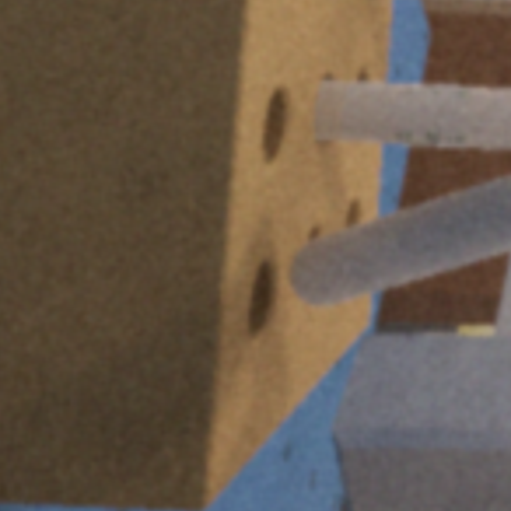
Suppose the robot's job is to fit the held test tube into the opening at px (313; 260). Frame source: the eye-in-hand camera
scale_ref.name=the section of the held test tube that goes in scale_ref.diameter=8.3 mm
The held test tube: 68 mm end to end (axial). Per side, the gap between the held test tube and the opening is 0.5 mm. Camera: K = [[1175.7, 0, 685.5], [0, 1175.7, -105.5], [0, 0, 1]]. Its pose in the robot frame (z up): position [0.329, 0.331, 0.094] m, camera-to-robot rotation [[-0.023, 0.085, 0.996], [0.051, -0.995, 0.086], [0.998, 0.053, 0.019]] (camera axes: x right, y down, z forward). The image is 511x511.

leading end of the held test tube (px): [295, 280]
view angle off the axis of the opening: 75°
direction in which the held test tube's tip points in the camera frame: [-0.93, 0.33, 0.16]
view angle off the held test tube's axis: 59°
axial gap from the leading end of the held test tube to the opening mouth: 3.6 mm
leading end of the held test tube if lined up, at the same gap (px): [339, 262]
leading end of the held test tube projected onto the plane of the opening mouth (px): [266, 279]
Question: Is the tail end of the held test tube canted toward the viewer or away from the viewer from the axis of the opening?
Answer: toward
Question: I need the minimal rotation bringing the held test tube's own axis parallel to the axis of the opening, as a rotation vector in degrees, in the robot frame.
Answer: [21, 12, 0]
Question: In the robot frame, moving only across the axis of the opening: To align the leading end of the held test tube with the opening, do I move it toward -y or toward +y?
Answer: -y
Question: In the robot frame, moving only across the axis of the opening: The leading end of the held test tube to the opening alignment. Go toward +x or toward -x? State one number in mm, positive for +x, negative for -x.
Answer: 20.7
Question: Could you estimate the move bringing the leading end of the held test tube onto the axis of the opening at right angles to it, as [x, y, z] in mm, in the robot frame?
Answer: [20.7, -2.4, 0.0]
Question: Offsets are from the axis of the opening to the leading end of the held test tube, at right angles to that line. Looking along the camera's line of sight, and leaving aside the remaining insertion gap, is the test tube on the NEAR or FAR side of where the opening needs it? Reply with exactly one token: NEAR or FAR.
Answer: NEAR
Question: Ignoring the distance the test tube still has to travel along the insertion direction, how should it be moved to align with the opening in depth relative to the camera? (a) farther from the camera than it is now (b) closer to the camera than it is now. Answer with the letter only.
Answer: a
